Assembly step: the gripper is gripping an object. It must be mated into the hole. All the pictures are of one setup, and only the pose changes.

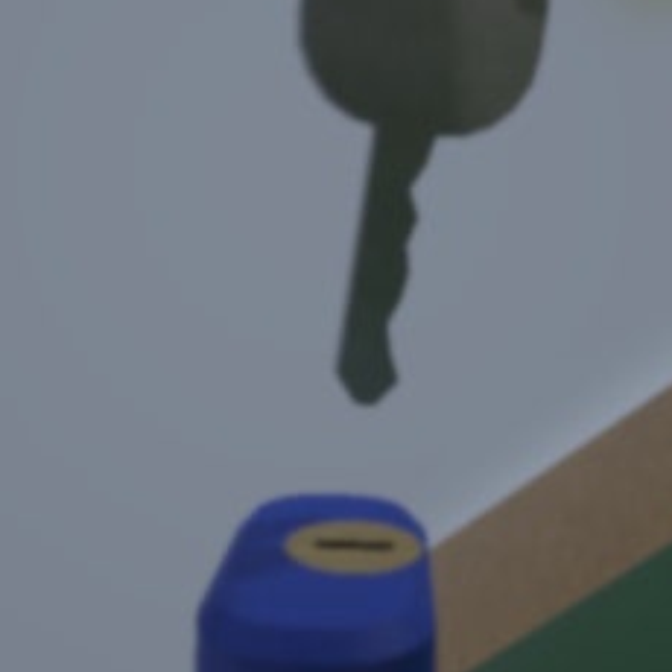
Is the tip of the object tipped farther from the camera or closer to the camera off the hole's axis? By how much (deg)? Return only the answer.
Farther, 4°
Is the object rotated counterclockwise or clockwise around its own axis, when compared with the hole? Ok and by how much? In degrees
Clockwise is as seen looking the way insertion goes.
Counterclockwise, 19°
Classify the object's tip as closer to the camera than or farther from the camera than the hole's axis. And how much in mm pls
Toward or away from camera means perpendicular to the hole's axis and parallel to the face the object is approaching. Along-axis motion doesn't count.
Farther, 10.2 mm
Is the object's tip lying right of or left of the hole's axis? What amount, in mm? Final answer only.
Right, 0.9 mm
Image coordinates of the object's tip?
[362, 402]

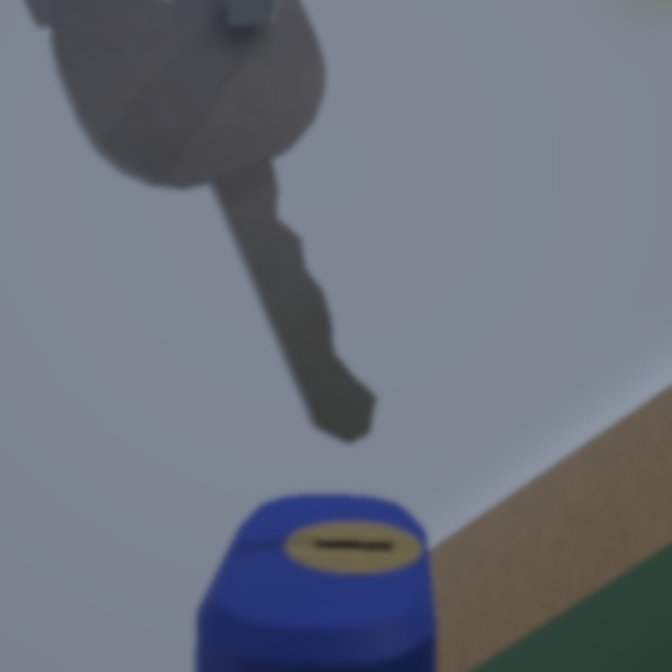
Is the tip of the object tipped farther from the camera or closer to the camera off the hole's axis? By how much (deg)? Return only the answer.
Closer, 3°
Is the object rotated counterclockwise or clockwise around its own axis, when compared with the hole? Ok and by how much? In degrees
Counterclockwise, 25°
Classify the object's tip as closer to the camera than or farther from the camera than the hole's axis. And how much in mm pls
Farther, 3.6 mm
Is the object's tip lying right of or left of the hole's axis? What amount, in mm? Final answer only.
Right, 0.4 mm
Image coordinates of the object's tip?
[357, 438]
